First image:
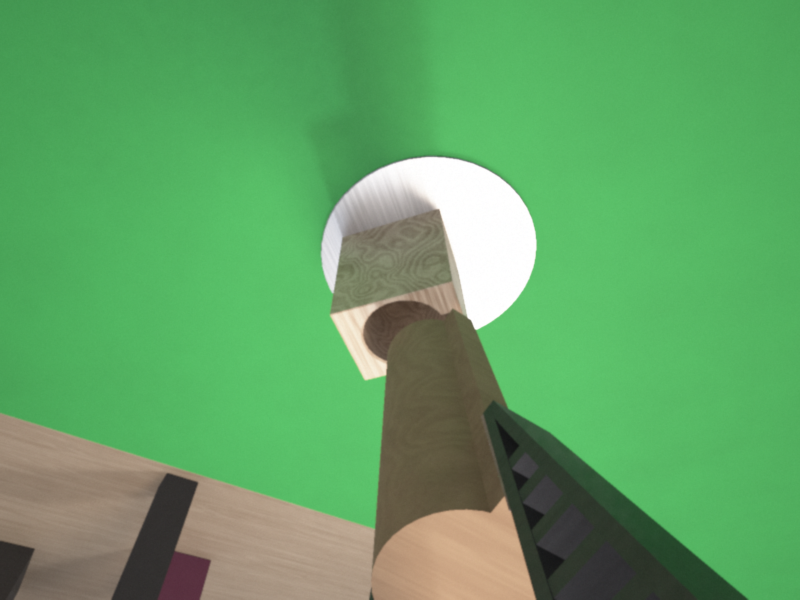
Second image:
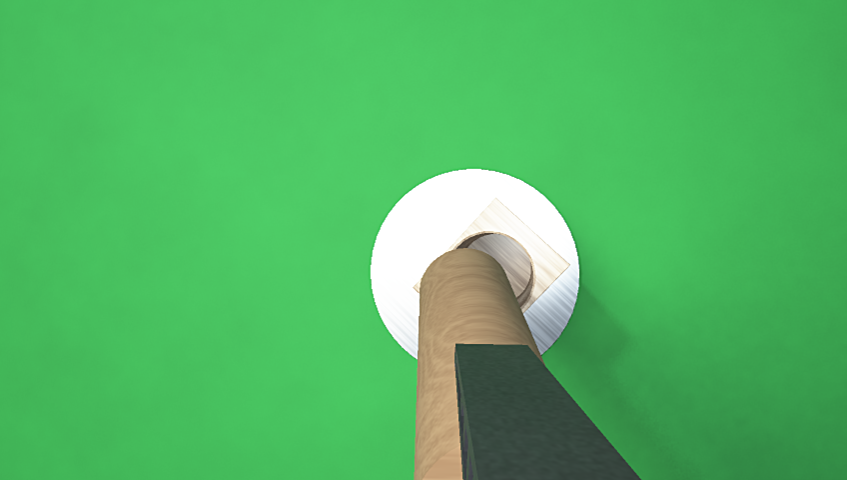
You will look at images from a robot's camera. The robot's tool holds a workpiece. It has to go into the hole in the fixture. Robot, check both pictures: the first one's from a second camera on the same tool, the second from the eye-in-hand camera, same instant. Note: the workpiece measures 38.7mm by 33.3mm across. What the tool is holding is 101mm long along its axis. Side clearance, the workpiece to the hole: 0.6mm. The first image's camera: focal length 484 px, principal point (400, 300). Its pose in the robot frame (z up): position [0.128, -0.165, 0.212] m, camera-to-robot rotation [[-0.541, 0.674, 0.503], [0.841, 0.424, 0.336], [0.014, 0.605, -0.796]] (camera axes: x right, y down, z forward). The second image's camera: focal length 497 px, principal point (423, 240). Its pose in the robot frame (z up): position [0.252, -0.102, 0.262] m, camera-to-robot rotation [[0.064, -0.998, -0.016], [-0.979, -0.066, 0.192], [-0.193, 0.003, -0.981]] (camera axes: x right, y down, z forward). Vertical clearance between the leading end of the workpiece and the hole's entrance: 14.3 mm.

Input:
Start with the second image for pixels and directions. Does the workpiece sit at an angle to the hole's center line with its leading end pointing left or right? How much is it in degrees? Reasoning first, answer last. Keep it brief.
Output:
Leading end at (464, 290)
30 mm back along its center line: (471, 328)
If it were straight, that would be at (453, 300)
The difference has a component of 17.2 px right
At about 3.18 px/mm, that's 17.2 / 3.18 = 5.4 mm
Its rear end leans asin(5.4 / 30) = 10° that way, so its leading end points left
=> Left, 10°
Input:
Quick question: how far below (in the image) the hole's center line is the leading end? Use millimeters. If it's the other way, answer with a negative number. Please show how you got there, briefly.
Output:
Leading end at (464, 290), hole at (489, 276)
Gap along the axis ≈ 14.3 mm
Pushed straight in, it lands at (468, 287)
Its miss has a component of 10.9 px toward the bottom of the picture
Scale that way ≈ 2.51 px/mm
Offset = 10.9 / 2.51 = 4.3 mm
=> 4.3
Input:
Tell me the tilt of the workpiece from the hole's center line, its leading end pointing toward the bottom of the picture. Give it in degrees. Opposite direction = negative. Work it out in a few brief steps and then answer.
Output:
Leading end at (464, 290)
30 mm back along its center line: (471, 328)
If it were straight, that would be at (453, 300)
The difference has a component of 28.0 px toward the bottom of the picture
At about 3.19 px/mm, that's 28.0 / 3.19 = 8.8 mm
Its rear end leans asin(8.8 / 30) = 17° that way, so its leading end points toward the top of the picture
=> -17
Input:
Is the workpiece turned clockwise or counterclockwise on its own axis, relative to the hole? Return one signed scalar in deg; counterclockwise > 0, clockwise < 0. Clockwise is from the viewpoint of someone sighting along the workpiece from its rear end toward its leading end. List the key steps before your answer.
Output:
Across its leading end, its midline runs from (419, 289) to (508, 291)
Matched to the hole, that would run from (431, 263) to (496, 317)
So it's rolled about 40° counterclockwise
=> 40
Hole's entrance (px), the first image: (405, 335)
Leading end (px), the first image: (430, 360)
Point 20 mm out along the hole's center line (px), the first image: (406, 370)
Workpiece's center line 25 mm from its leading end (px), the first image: (434, 390)
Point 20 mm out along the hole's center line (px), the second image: (485, 280)
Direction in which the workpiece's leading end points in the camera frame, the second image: [0.00, -0.30, 0.96]
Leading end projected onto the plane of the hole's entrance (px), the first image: (428, 335)
